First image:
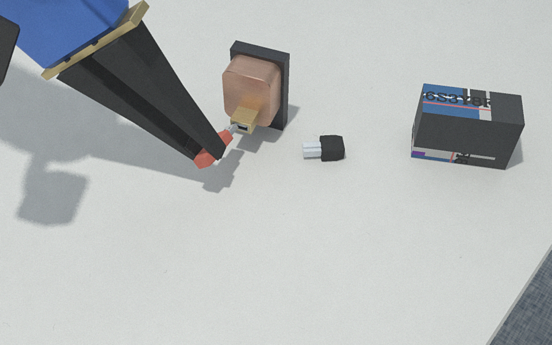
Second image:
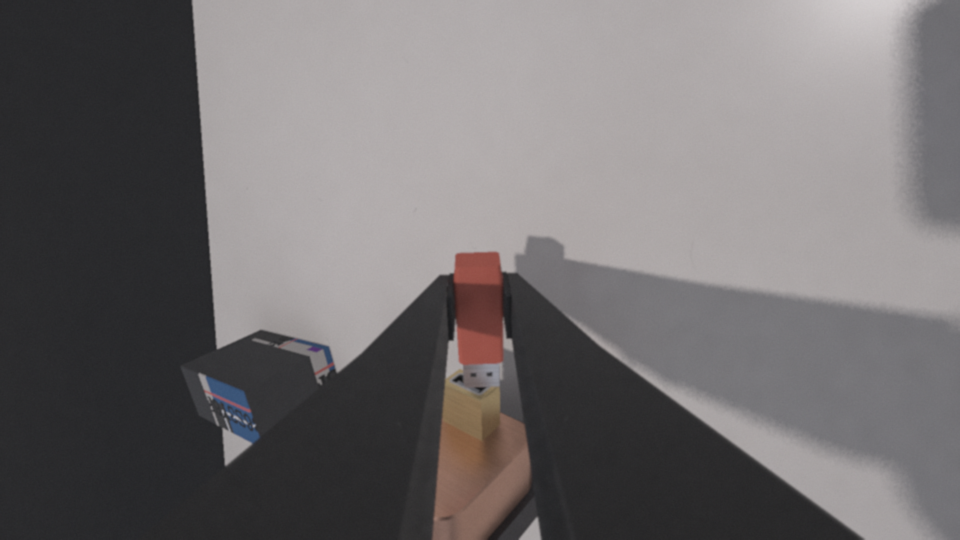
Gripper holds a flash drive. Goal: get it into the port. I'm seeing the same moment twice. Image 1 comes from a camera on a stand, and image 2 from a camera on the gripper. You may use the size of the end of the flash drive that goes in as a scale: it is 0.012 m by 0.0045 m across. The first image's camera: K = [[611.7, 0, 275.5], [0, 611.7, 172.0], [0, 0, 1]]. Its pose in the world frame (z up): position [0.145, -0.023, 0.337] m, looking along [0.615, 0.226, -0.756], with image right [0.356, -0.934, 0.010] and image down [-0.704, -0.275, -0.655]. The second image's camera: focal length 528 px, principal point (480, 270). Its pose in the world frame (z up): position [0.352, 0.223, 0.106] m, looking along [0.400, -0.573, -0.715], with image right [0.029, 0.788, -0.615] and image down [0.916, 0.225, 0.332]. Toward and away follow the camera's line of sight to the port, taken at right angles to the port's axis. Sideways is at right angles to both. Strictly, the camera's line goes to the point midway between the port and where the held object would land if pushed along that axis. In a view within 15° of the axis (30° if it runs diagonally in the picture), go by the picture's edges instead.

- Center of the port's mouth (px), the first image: (240, 127)
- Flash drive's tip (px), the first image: (232, 127)
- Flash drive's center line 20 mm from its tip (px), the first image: (219, 141)
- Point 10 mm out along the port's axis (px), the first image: (235, 135)
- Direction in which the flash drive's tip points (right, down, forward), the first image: [0.43, -0.61, 0.67]
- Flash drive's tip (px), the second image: (481, 382)
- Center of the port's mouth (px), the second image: (469, 383)
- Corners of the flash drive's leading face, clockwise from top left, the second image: (464, 378), (499, 377), (500, 386), (464, 388)
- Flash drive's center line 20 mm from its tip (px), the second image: (480, 335)
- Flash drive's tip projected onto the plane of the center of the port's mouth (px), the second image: (482, 390)
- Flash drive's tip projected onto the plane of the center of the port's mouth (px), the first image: (233, 124)
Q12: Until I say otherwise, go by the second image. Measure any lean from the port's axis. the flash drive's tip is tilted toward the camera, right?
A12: no
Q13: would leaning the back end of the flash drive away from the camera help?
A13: yes
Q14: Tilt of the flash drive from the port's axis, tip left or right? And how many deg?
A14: 0.2 degrees right
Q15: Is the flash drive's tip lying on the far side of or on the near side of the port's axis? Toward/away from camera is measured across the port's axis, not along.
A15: Near side
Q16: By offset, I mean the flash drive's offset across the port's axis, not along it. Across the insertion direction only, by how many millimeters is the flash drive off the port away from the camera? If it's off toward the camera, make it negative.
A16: -4.2 mm
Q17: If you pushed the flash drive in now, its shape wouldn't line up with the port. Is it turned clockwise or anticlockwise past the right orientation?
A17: It's turned anticlockwise past it.
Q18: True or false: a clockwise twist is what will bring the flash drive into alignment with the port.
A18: True
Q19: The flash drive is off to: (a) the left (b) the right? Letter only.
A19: b
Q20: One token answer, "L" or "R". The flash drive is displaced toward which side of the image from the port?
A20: R
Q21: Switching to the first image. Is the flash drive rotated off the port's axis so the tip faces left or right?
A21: Right
